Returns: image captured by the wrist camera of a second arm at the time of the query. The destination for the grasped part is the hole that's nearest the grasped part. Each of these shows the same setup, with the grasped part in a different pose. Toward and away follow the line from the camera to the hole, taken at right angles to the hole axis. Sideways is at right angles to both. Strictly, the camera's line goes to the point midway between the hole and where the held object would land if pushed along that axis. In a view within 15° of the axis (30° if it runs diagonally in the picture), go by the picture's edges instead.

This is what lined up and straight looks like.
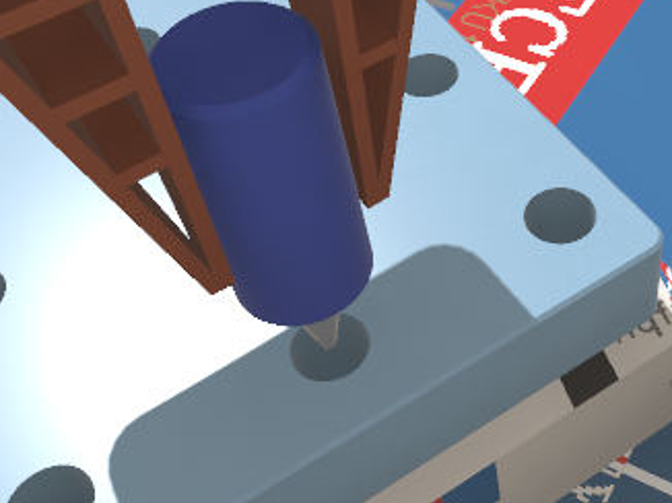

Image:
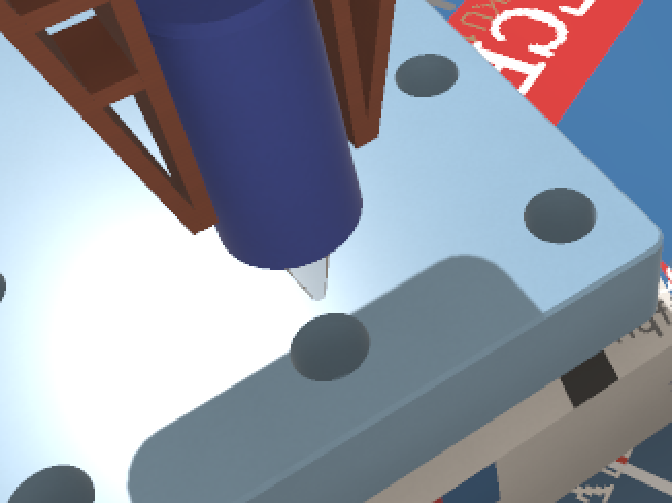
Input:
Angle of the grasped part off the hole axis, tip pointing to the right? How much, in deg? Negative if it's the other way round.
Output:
0

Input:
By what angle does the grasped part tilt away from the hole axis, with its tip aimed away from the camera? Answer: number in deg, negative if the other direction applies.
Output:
0

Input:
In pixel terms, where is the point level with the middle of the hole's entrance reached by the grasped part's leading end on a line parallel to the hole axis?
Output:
[329, 329]

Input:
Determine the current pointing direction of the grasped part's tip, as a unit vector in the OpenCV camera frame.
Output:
[0.04, 0.67, 0.74]
